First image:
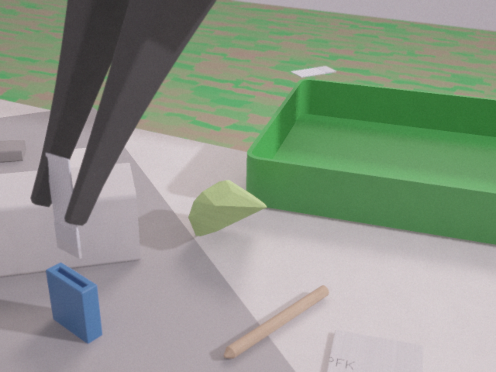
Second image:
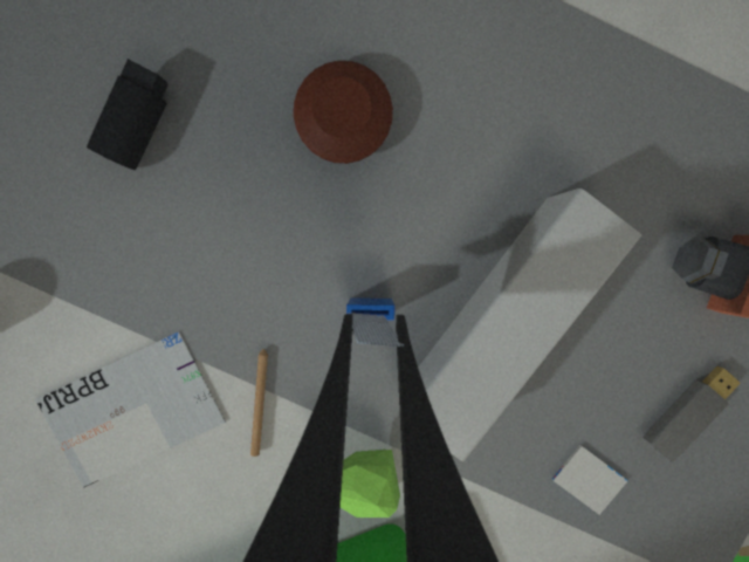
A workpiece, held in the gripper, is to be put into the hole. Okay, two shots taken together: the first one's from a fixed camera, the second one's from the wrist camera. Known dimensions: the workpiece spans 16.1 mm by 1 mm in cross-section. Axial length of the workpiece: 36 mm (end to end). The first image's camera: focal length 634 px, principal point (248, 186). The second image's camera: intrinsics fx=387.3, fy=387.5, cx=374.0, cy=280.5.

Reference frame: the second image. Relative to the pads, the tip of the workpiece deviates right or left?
Left
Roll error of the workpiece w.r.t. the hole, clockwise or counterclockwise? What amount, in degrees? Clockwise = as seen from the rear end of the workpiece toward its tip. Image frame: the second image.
6° clockwise
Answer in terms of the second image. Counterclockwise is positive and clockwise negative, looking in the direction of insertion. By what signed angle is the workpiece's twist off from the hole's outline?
-6°
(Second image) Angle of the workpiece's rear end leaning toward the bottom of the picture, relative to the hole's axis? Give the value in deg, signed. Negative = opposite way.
7
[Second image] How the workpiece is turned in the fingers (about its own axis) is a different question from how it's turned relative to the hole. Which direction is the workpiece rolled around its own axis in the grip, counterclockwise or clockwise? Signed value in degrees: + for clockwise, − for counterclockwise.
7
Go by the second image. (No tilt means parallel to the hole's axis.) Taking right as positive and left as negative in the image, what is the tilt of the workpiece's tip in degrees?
-10°
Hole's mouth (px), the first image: (70, 276)
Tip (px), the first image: (69, 252)
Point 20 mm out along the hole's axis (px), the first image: (64, 230)
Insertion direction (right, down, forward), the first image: [-0.02, 0.89, 0.46]
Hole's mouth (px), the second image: (370, 312)
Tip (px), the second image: (365, 315)
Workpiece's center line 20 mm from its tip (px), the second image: (373, 330)
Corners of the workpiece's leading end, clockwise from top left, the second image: (347, 312), (384, 315), (384, 318), (347, 315)
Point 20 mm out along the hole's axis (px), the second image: (369, 320)
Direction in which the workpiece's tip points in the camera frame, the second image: [-0.17, -0.19, 0.97]
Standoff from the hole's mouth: 11.7 mm
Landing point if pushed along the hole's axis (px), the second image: (366, 311)
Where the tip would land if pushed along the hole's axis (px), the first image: (72, 279)
